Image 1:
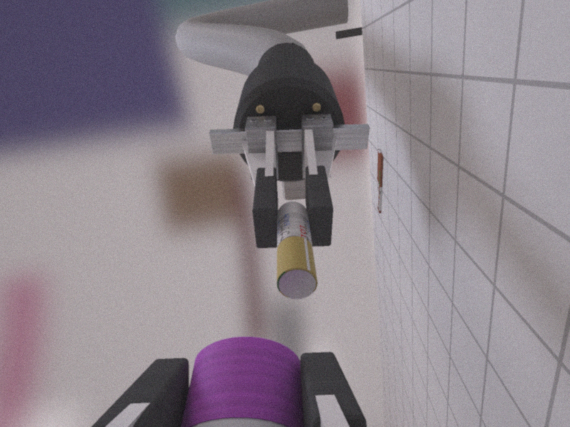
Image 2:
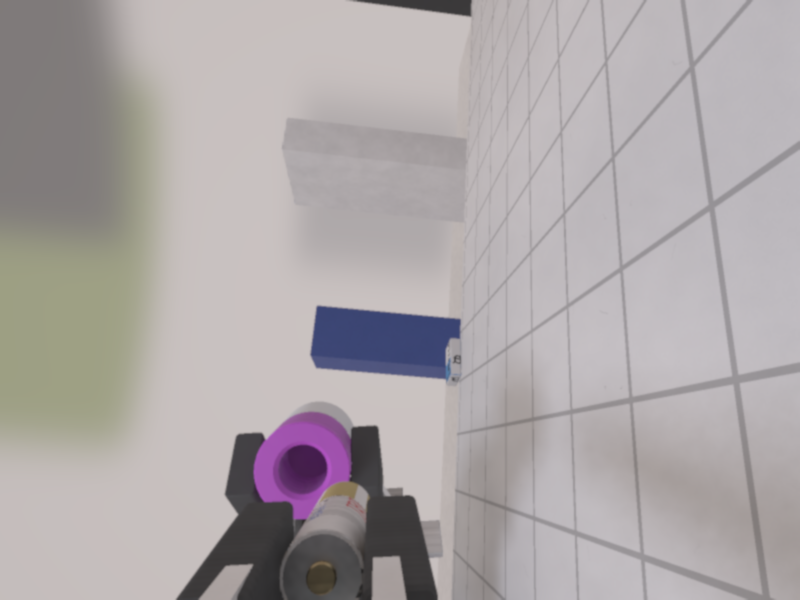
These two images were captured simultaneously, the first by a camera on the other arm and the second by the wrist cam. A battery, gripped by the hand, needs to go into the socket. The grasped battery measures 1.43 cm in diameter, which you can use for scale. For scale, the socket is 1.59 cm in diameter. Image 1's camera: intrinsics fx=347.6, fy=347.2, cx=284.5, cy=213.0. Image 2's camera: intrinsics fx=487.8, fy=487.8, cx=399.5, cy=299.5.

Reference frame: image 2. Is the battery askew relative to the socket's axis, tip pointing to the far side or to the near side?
Far side
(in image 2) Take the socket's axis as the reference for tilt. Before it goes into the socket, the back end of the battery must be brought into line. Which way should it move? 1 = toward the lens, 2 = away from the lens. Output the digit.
2
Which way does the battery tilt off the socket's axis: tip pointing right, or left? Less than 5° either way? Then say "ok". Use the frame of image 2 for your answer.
ok
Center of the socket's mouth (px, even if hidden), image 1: (248,366)
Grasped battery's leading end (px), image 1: (297,284)
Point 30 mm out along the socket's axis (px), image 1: (254,286)
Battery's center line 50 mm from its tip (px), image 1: (292,214)
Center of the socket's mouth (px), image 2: (302,470)
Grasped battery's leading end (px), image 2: (345,509)
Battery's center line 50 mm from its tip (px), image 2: (322,576)
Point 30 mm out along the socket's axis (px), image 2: (285,504)
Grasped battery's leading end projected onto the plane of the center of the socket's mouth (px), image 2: (350,477)
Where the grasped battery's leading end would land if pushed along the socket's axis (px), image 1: (300,359)
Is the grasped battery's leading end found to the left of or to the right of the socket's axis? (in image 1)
Right
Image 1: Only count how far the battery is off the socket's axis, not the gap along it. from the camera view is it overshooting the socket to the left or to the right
to the right
